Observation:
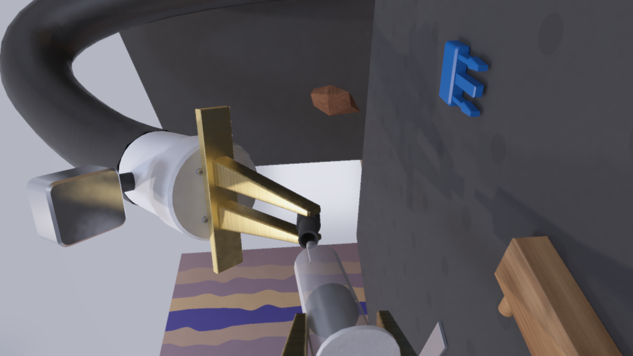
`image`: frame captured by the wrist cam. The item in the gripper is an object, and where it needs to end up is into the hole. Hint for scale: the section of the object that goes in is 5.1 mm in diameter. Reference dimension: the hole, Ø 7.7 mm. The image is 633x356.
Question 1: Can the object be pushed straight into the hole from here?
Not yet. Tilt the object's tail end 8° to the left, pivoting on its tip. Shift the object 1 mm to the left and 3 mm further from the camera. Then push it straight in.
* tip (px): (310, 244)
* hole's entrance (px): (308, 239)
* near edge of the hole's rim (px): (308, 232)
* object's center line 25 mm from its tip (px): (319, 273)
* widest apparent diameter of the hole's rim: 16 px
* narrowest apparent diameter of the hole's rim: 14 px
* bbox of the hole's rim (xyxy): [300, 232, 316, 246]
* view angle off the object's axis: 28°
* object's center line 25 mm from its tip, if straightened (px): (310, 273)
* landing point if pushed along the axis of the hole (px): (310, 234)
